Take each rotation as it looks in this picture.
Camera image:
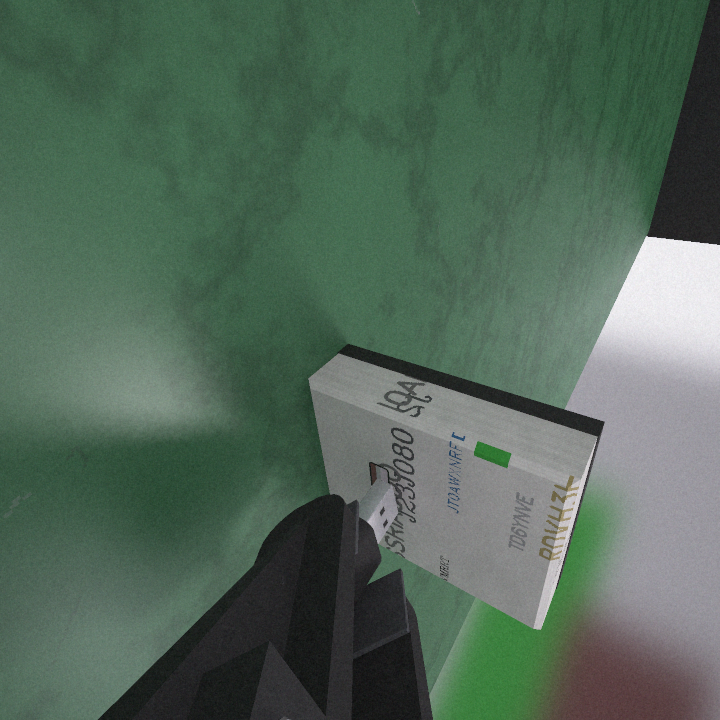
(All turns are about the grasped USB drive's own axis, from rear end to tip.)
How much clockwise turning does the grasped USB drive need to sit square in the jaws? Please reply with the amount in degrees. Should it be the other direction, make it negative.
-31.6
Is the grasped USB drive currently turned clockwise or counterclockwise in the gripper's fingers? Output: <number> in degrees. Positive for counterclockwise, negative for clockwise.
-31.6
